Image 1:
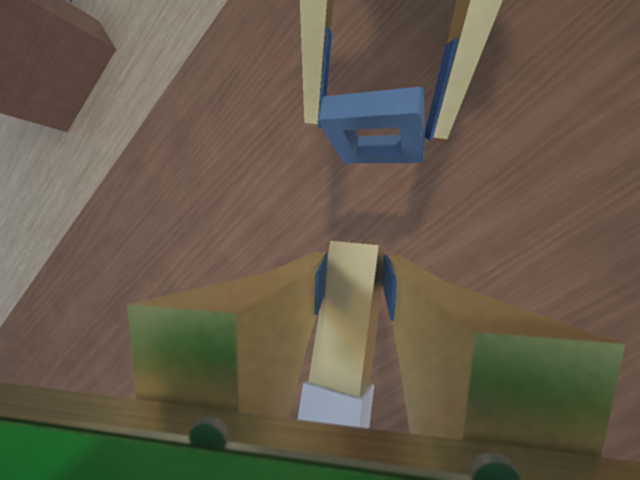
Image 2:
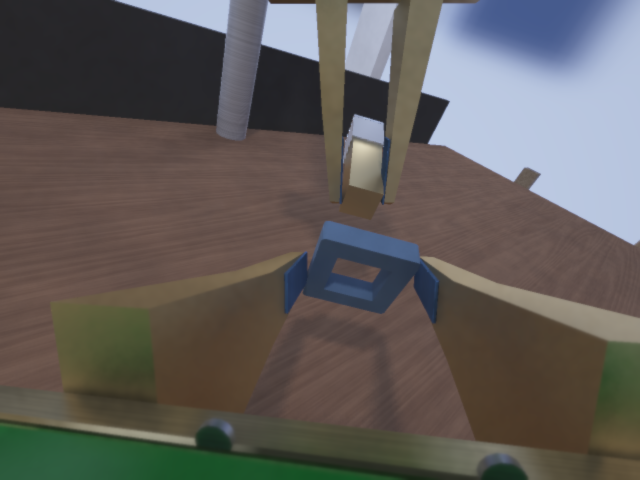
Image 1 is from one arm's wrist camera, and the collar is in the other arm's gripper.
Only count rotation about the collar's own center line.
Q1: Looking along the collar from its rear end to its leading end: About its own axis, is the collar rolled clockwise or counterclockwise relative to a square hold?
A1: clockwise
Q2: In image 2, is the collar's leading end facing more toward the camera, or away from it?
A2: away
